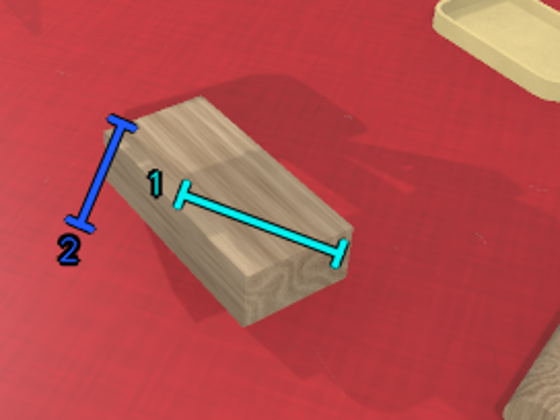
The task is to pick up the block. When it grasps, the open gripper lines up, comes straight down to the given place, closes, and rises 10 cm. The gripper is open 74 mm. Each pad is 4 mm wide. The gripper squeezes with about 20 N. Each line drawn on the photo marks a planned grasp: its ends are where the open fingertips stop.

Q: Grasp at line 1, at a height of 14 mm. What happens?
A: A finger hits the block on the way in.
